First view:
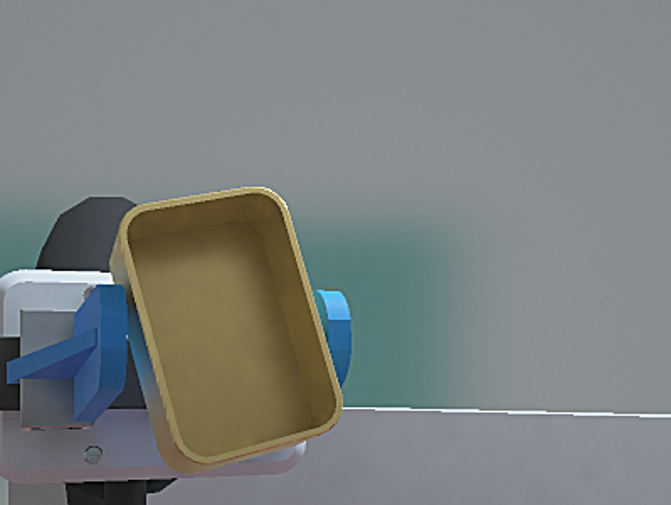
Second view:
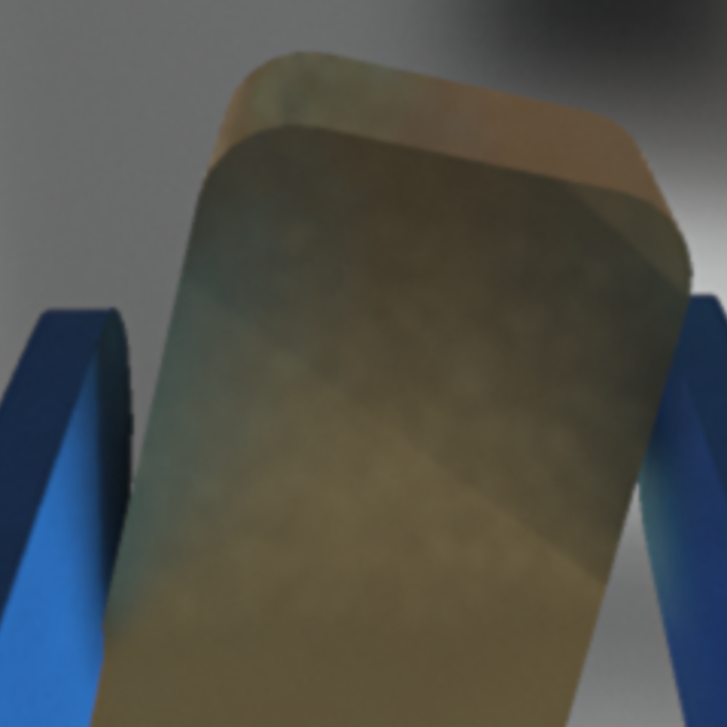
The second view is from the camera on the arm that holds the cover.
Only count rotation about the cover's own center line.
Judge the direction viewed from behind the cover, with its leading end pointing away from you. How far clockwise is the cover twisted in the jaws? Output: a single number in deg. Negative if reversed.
+13.5
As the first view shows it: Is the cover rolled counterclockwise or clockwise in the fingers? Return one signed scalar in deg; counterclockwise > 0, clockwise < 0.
+13.5
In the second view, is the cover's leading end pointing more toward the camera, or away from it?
Away
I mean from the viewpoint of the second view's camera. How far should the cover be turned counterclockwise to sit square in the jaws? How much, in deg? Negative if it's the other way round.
+13.5
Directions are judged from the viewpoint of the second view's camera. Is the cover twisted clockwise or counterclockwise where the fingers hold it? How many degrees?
13.5° clockwise
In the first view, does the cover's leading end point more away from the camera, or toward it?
Toward
